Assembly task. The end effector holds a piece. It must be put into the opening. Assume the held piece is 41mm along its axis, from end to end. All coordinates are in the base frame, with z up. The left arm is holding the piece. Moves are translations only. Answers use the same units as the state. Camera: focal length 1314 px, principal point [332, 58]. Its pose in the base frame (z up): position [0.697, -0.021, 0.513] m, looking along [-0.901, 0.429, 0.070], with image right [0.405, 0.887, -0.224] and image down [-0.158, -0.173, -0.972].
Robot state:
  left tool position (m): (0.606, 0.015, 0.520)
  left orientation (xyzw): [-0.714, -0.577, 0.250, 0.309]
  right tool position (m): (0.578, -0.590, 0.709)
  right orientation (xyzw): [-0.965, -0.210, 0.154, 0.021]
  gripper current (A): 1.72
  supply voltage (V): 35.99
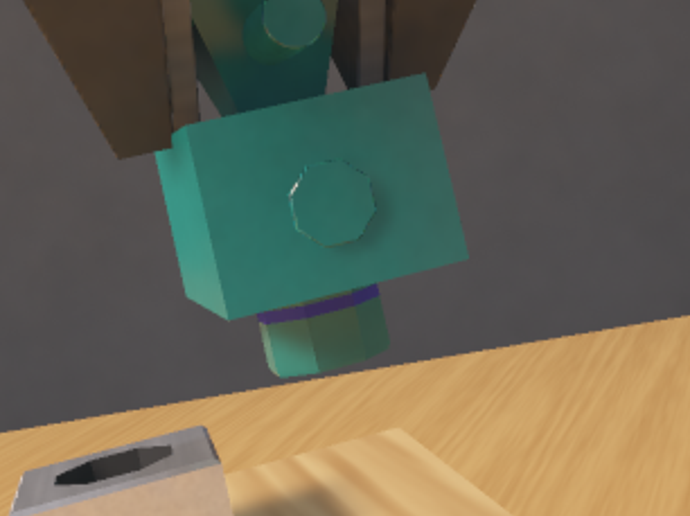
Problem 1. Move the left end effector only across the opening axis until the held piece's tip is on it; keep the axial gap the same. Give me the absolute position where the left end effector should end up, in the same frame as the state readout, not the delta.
(0.597, 0.001, 0.520)
